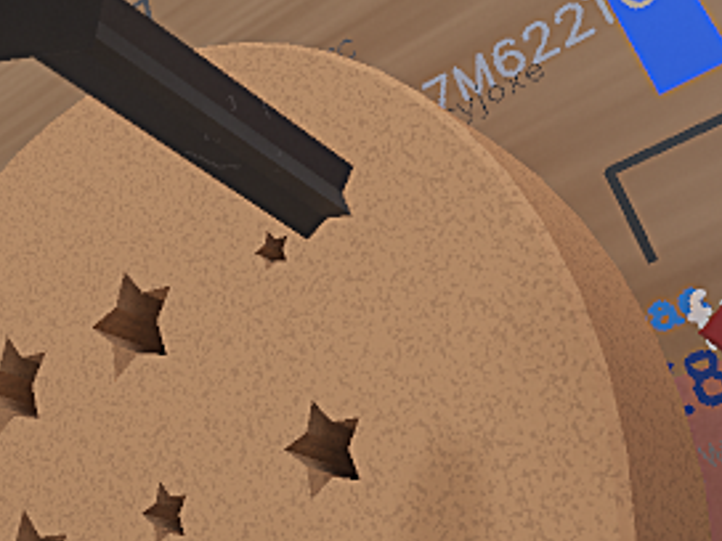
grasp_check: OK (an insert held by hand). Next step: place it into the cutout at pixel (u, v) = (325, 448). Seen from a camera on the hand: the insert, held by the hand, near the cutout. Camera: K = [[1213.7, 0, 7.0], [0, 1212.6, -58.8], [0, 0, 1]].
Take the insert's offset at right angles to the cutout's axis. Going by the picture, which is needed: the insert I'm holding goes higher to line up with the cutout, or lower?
lower
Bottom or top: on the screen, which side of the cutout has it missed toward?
top
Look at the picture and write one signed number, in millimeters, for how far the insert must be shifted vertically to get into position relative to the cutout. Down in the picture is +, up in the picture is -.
+35.2 mm
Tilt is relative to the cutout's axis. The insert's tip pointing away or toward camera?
toward
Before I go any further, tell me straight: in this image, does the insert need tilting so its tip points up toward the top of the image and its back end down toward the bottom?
Yes
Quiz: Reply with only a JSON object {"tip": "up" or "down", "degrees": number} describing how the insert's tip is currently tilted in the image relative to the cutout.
{"tip": "down", "degrees": 6}
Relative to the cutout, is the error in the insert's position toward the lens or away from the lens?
Toward the lens
